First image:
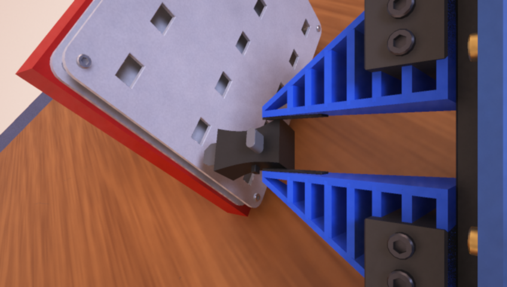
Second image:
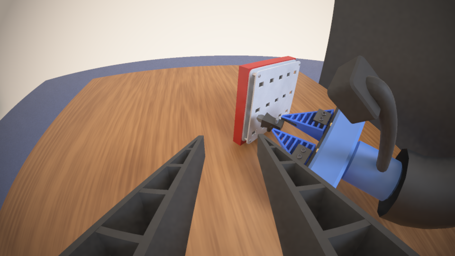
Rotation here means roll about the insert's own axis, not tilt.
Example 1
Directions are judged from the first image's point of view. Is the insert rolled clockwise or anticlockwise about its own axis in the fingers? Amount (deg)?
Clockwise, 21 degrees

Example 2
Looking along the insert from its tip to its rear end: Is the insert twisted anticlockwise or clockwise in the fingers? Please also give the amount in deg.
Anticlockwise, 21 degrees

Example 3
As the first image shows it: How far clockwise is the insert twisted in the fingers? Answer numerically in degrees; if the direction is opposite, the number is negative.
+21

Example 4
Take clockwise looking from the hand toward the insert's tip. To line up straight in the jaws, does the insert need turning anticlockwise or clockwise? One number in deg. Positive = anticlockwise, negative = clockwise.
+21
